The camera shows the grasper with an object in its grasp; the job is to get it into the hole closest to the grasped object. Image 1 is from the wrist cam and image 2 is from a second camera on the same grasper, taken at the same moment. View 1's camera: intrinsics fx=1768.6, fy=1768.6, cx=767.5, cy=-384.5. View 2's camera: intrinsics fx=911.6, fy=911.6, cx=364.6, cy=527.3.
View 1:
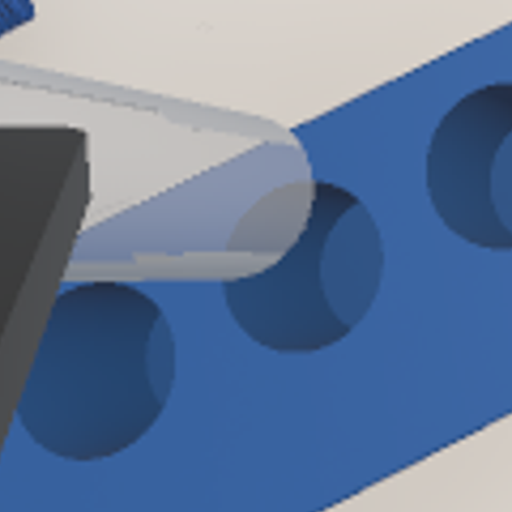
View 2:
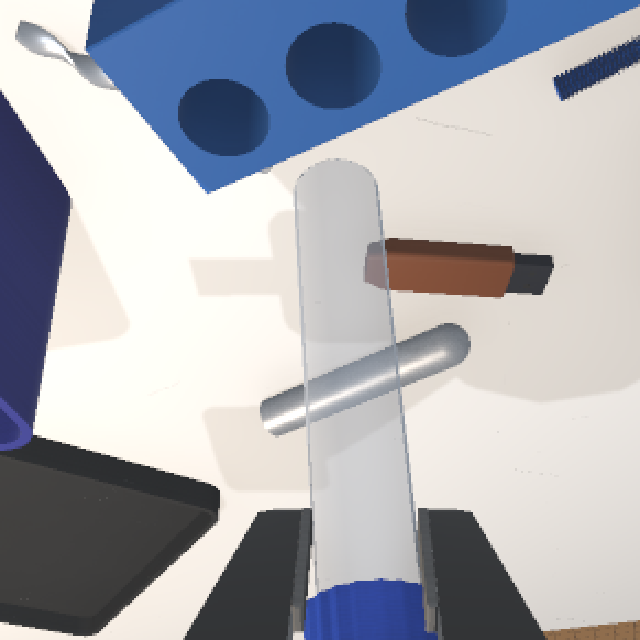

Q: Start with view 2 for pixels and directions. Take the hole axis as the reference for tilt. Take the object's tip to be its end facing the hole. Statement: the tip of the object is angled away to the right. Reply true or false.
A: false

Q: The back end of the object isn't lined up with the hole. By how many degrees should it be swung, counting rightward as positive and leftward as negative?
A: -3°

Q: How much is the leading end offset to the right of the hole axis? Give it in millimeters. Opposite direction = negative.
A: 0

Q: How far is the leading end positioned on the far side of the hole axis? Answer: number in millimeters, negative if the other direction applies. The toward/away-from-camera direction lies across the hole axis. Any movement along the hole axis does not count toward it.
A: 6

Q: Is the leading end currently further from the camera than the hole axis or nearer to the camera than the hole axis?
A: Further
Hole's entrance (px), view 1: x=302, y=265
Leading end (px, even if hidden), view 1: x=240, y=195
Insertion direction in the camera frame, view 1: [0.03, 0.34, 0.94]
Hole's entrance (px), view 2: x=333, y=67
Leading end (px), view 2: x=335, y=189
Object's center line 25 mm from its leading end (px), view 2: x=345, y=300
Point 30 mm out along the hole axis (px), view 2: x=334, y=187
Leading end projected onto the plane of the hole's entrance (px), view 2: x=334, y=98
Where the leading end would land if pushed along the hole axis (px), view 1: x=308, y=202

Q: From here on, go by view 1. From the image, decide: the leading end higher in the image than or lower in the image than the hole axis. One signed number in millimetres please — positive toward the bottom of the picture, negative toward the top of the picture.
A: -6
